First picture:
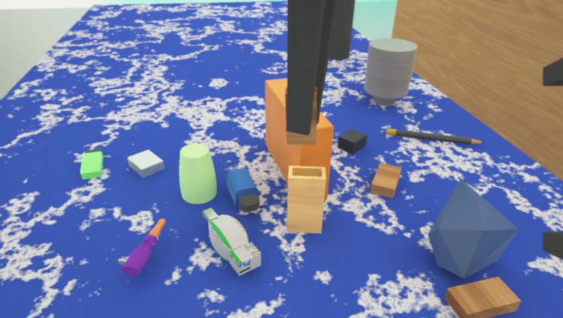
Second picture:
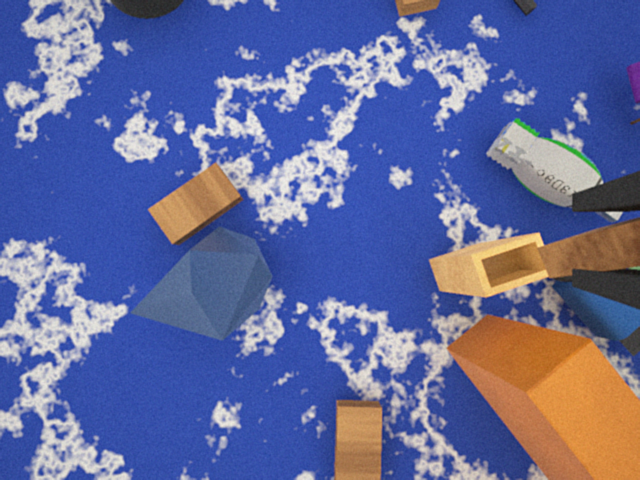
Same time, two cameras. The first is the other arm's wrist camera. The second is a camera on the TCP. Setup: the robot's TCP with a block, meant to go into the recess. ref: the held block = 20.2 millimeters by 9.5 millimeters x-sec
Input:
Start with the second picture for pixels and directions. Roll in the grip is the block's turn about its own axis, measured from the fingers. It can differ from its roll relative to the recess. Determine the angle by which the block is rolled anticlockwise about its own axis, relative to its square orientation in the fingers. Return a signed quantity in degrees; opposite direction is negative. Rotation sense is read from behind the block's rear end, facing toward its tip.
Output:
+16.8

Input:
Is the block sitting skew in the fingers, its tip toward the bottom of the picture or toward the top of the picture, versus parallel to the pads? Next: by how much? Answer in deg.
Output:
down, 10.2 deg

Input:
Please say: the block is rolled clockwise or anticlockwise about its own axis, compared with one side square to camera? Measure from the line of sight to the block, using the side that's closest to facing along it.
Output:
anticlockwise

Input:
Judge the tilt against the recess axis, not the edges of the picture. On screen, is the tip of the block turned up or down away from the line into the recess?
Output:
down

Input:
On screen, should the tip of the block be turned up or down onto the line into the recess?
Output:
up

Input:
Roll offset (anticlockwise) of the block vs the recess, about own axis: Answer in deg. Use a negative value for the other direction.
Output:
-0.9

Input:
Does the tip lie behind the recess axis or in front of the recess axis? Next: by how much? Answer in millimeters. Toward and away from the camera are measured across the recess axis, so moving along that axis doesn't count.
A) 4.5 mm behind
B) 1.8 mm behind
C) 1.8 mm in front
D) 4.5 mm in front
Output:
A
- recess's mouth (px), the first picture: (307, 172)
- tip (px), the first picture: (301, 141)
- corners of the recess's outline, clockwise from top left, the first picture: (292, 167), (321, 168), (322, 176), (292, 175)
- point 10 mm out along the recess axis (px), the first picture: (307, 160)
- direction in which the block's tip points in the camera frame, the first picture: [0.04, 0.80, 0.59]
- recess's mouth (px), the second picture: (513, 264)
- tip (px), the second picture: (573, 253)
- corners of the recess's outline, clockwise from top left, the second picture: (480, 259), (535, 241), (545, 269), (490, 288)
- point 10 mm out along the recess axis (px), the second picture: (528, 264)
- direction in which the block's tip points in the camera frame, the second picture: [-0.04, 0.18, 0.98]
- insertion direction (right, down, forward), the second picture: [-0.02, 0.08, 1.00]
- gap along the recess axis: 26.6 mm
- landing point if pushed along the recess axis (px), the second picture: (524, 256)
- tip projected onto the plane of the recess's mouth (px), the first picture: (300, 172)

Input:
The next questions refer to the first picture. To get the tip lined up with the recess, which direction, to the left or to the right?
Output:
right
